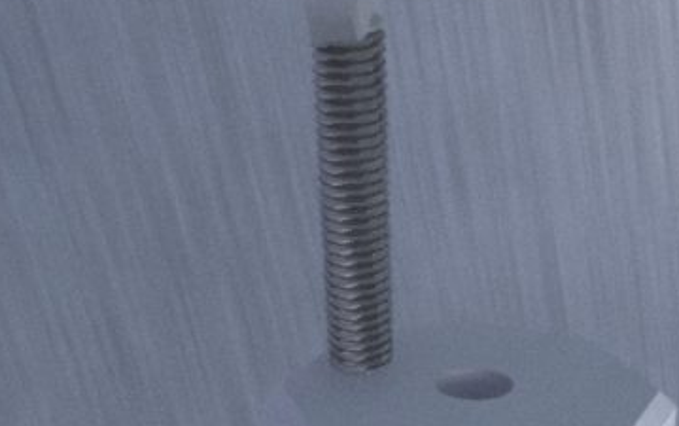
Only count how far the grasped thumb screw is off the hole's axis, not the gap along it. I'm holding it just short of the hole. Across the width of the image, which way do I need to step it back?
To the right.
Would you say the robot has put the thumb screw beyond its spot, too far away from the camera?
Yes
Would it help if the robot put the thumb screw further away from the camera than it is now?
No
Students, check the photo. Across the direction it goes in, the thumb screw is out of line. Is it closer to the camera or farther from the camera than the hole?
Farther
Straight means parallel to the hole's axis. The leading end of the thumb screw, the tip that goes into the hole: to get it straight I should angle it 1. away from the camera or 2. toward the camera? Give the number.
2
